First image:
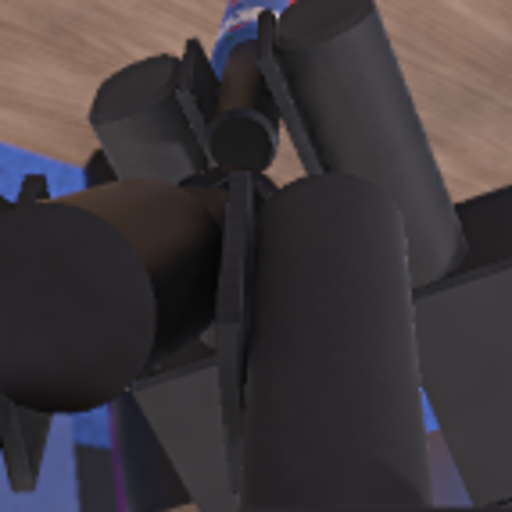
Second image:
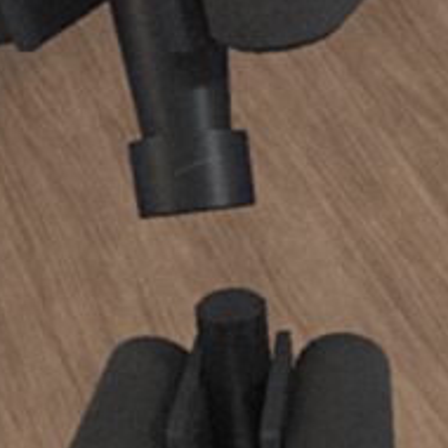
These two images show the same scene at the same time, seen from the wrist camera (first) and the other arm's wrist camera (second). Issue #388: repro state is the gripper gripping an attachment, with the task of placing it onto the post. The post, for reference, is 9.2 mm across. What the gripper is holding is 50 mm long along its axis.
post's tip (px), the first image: (240, 145)
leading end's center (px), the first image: (235, 222)
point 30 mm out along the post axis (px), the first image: (221, 246)
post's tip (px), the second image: (229, 300)
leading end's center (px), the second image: (198, 212)
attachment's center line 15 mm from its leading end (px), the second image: (178, 74)
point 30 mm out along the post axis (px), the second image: (201, 48)
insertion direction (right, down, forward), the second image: [0.05, 0.87, 0.50]
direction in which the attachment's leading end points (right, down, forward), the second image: [0.12, 0.98, 0.19]
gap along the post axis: 13 mm
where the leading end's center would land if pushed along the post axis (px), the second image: (211, 316)
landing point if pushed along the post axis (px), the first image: (242, 180)

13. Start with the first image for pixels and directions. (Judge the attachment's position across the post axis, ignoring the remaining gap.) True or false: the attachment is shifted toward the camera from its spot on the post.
False

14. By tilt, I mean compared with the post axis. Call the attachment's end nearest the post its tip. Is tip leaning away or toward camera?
away

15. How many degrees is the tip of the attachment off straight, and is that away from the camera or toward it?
13.3°, away from the camera

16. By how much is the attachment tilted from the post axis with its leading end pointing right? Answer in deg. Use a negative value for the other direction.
14.1

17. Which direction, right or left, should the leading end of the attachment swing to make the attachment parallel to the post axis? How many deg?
left, 14.1 degrees

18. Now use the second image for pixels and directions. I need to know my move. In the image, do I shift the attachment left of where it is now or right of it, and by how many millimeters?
Right of it, 2 mm
